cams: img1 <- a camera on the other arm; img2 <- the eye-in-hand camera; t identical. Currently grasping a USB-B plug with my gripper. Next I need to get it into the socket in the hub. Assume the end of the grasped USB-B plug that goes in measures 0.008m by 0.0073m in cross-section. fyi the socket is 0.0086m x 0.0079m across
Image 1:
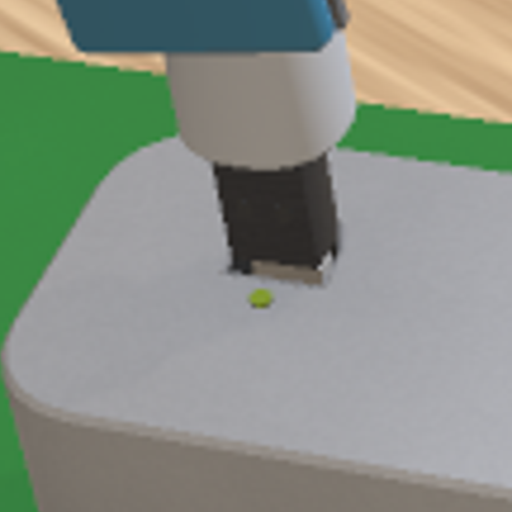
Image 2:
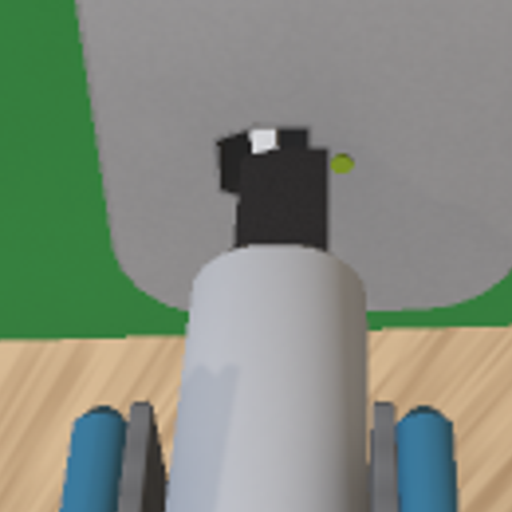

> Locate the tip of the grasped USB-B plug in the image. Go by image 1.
(291, 239)
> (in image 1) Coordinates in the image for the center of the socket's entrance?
(289, 249)
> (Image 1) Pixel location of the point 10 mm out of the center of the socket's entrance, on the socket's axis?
(273, 157)
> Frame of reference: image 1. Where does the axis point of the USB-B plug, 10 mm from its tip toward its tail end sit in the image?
(273, 142)
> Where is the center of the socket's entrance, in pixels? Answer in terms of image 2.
(264, 164)
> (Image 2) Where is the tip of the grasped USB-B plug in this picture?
(286, 178)
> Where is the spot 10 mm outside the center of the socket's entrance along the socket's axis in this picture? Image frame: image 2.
(261, 257)
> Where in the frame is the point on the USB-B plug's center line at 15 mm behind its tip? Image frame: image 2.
(277, 335)
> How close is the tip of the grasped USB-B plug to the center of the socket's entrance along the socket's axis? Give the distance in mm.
3.0 mm
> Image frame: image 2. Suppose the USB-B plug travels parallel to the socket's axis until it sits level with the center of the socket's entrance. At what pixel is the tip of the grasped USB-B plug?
(286, 152)
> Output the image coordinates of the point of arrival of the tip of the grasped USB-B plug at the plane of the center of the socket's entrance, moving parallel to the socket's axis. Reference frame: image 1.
(296, 266)
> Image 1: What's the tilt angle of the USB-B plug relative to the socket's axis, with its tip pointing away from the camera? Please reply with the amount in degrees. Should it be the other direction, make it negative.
-3
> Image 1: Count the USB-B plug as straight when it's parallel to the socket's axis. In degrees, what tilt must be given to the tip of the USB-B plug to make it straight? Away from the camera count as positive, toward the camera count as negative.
+3°
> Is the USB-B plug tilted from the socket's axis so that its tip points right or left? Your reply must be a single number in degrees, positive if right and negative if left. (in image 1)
1
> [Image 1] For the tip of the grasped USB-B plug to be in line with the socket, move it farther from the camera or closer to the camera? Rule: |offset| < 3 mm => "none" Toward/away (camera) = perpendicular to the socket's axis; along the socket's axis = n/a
none
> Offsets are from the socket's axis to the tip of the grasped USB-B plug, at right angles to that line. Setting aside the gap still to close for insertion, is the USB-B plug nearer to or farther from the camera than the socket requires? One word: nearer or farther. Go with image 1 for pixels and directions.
nearer
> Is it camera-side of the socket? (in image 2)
Yes.
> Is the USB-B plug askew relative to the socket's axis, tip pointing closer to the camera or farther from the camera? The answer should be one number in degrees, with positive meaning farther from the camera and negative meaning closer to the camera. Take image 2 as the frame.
-2
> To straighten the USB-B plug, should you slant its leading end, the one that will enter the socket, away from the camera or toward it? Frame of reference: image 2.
away
